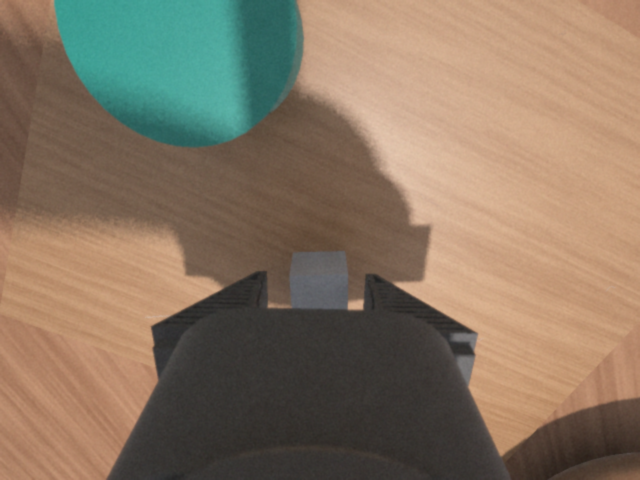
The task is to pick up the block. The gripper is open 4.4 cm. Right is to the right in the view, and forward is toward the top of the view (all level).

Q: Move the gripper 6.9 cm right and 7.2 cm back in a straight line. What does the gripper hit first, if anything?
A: The block
